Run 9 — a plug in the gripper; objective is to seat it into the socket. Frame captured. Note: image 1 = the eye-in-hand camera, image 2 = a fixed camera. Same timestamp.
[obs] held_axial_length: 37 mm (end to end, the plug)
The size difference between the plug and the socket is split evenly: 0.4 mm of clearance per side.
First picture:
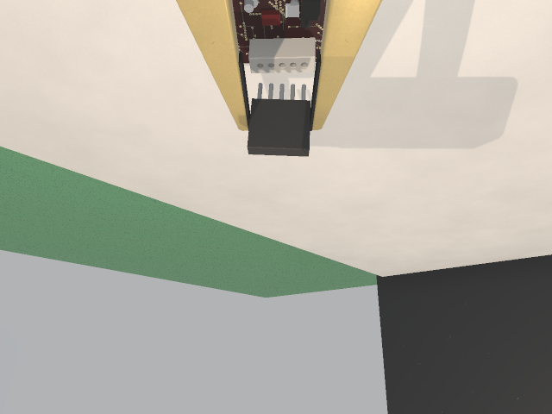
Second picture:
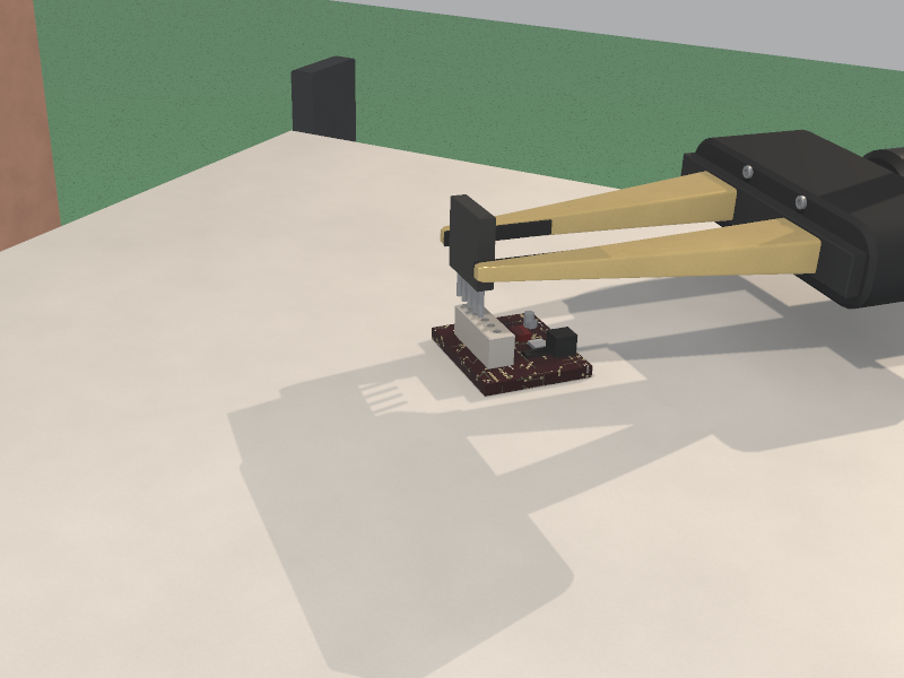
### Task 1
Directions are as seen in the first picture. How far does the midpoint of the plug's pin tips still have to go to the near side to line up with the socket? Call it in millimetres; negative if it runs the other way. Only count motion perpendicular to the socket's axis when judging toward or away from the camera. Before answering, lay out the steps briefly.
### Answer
The first picture: tip at [282, 84], socket at [282, 65]
The second picture: tip at [469, 306], socket at [484, 319]
Let g be the gap along the axis, d the offset away from the first picture's camera, and s the offset to the right in the first picture
s ≈ 0.2 mm
In the first picture it looks 8.4 mm out along the axis: 0.72 g + 0.7 d = 8.4
In the second picture it looks 4.4 mm out along the axis: 0.91 g - 0.16 d - 0.39 s = 4.4
Solving: g = 6.0 mm, d = 5.9 mm
Final answer: 5.9
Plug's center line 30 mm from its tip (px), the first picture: [279, 139]
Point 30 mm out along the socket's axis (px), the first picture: [280, 119]
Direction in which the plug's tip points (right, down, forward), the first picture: [0.05, -0.92, 0.38]
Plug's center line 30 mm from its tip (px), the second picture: [472, 224]
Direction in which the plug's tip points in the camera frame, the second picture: [-0.02, 0.91, 0.41]
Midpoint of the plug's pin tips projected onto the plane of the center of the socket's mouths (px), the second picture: [469, 321]
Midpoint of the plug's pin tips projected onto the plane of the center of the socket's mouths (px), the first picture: [282, 74]

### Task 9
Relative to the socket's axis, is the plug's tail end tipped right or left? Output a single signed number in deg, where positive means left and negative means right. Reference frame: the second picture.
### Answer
1

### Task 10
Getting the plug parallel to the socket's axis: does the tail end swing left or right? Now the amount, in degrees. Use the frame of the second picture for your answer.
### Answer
Right, 1 deg

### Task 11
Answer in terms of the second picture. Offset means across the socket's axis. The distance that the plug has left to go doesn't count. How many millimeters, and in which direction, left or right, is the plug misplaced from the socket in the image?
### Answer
5.3 mm, left

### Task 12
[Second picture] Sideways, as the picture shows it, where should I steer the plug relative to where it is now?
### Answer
Further right
